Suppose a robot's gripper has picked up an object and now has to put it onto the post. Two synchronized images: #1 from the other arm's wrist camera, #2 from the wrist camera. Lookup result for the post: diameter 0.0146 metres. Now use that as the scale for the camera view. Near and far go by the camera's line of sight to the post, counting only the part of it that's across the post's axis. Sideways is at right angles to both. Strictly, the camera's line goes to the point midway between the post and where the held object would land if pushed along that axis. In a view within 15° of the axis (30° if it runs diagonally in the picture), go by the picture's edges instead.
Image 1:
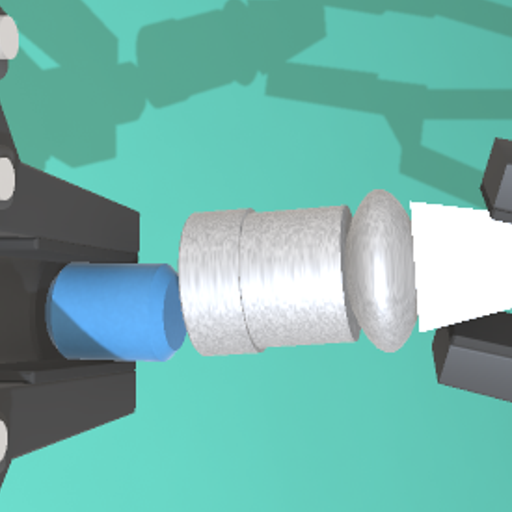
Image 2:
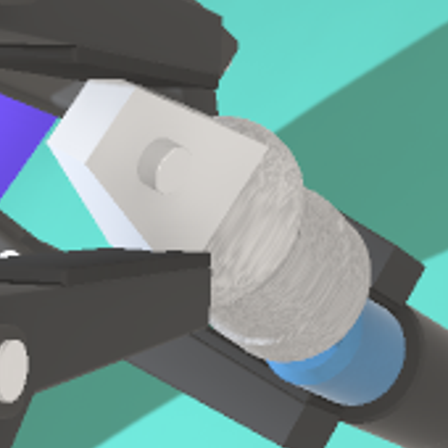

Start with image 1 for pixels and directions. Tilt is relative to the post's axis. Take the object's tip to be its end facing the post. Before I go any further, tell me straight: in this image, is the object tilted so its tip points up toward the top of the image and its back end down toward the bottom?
No
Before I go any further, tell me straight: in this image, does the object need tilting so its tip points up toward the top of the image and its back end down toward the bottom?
Yes
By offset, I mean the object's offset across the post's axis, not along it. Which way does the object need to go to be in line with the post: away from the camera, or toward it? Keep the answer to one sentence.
It needs to go away from the camera.
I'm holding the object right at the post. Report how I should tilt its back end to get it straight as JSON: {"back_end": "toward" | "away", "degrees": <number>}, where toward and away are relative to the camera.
{"back_end": "toward", "degrees": 2}
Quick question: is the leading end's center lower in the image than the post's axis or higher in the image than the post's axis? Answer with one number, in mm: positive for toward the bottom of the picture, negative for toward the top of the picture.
-4.2
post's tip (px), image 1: [176, 312]
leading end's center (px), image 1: [199, 284]
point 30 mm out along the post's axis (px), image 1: [376, 316]
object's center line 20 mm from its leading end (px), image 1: [335, 274]
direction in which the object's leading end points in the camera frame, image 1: [-0.98, 0.07, 0.16]
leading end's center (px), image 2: [294, 283]
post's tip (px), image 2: [306, 327]
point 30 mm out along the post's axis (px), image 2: [192, 268]
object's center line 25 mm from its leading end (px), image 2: [215, 217]
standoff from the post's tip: 4.2 mm
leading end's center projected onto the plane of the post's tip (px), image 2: [308, 291]
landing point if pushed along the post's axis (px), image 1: [171, 284]
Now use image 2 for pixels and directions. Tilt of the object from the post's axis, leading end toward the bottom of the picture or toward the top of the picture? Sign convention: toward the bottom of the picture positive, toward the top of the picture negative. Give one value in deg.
+5
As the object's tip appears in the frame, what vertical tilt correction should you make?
Tip tilted up
